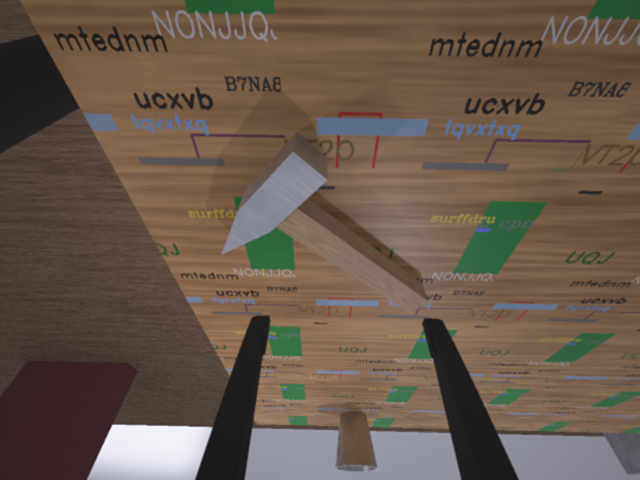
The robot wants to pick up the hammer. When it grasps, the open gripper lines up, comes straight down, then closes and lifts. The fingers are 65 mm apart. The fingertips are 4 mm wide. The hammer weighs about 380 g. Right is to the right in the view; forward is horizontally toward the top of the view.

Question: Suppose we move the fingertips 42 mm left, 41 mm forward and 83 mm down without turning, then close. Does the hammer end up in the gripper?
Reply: No

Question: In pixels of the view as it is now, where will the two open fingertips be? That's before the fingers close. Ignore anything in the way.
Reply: (205, 138) and (325, 139)

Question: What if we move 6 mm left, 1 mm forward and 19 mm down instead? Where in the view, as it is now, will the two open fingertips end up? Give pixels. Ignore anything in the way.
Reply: (262, 279) and (400, 281)

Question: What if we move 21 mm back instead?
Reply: (275, 340) and (412, 342)

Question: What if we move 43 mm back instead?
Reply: (280, 360) and (402, 362)

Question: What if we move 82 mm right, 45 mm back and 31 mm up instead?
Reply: (451, 432) and (595, 435)
